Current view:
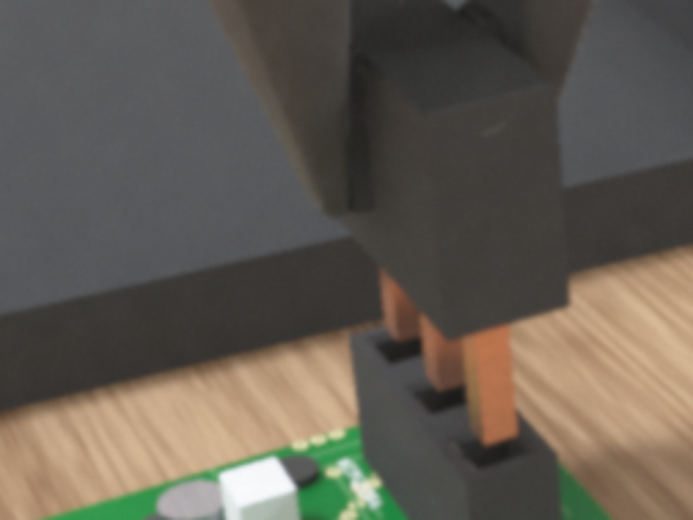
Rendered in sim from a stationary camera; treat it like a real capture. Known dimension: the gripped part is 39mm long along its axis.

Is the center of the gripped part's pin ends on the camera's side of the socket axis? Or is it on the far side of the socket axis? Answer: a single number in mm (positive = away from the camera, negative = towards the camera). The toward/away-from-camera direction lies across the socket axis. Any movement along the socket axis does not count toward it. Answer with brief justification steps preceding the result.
Bottom at [448, 378], socket at [447, 391]
Gap along the axis ≈ 2.0 mm
Pushed straight in, it lands at [450, 395]
Its miss has a component of 4.2 px towards the camera
Scale that way ≈ 4.87 px/mm
Offset = 4.2 / 4.87 = 0.9 mm
Final answer: -0.9
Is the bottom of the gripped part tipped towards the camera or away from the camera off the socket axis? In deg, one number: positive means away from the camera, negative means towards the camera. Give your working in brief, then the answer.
If it were straight, the gripped part would be seen about 59° from end-on
It's seen about 59° from end-on
Its upper end leans 59 - 59 = 0°
Final answer: 0
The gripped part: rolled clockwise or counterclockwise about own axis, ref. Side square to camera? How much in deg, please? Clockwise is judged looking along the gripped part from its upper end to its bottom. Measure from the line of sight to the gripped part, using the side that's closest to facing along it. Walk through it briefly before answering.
Across its bottom, its midline runs from [432, 383] to [464, 373]
Square to the camera, that would run from [431, 380] to [465, 376]
So it's rolled about 20° counterclockwise
Final answer: counterclockwise, 20°
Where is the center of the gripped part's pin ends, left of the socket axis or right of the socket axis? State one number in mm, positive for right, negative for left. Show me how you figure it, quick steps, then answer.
Bottom at [448, 378], socket at [447, 391]
Gap along the axis ≈ 2.0 mm
Pushed straight in, it lands at [450, 395]
Its miss has a component of 2.7 px right
Scale that way ≈ 9.43 px/mm
Offset = 2.7 / 9.43 = 0.3 mm
Final answer: 0.3
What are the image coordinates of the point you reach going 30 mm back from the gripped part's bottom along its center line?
[424, 119]
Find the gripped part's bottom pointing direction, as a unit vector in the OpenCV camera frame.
[0.05, 0.91, 0.41]
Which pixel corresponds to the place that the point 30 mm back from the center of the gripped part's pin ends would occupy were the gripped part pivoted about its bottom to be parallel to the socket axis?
[423, 119]
